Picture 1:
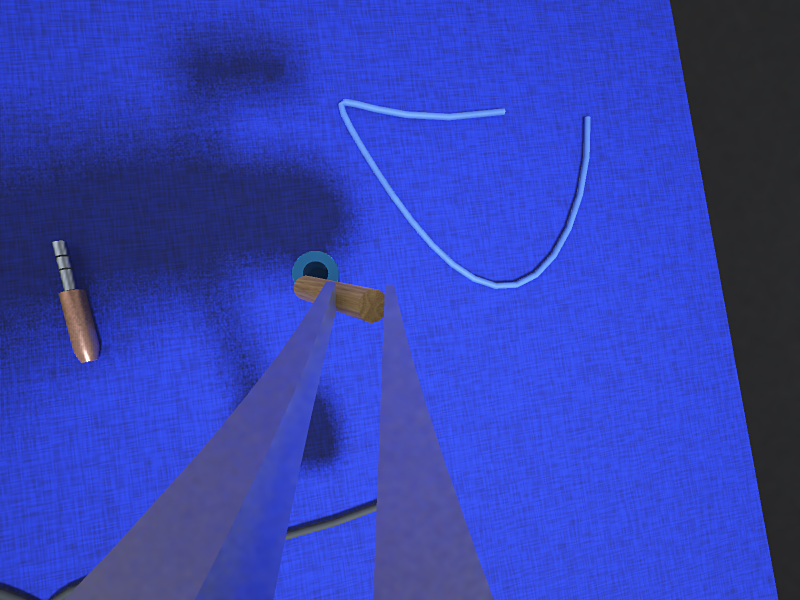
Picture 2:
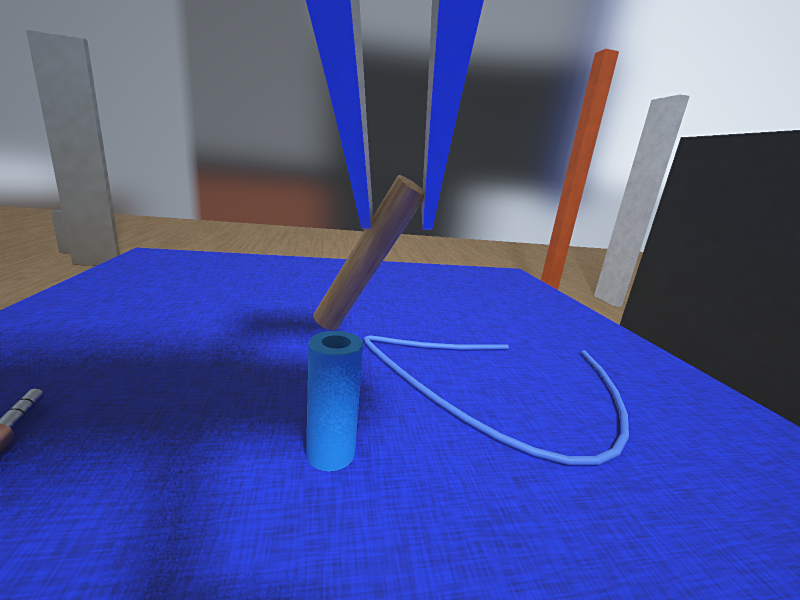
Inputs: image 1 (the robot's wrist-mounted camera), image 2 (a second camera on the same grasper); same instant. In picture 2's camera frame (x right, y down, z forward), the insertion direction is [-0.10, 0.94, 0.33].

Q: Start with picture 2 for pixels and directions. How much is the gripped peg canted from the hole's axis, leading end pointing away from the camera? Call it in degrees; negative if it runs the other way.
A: +14

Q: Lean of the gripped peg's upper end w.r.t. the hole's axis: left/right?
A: Right

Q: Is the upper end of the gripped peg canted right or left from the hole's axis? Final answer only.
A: Right

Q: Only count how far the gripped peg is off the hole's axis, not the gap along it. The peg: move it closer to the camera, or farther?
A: Farther

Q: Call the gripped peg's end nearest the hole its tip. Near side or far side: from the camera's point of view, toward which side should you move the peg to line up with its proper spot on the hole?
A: Far side
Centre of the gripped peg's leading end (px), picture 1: (305, 287)
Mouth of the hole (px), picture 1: (315, 273)
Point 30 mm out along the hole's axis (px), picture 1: (309, 263)
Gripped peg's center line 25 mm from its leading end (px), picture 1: (328, 294)
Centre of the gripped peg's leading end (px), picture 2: (326, 319)
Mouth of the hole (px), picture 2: (336, 341)
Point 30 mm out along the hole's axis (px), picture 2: (339, 271)
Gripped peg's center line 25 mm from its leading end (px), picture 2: (358, 269)
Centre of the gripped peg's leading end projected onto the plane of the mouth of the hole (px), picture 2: (325, 350)
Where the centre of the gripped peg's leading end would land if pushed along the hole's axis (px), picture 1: (308, 290)
